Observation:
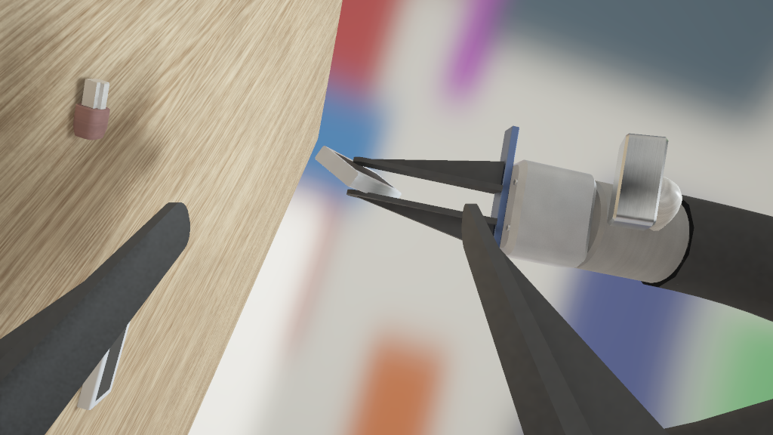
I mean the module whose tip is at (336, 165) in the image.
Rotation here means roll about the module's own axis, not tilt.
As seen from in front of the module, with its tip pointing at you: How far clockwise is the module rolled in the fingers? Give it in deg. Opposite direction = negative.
+29
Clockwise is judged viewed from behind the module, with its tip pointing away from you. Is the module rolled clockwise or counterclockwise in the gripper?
Counterclockwise
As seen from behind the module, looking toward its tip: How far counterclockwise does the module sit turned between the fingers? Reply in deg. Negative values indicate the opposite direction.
+29
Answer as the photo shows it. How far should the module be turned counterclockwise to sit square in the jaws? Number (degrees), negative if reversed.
+29
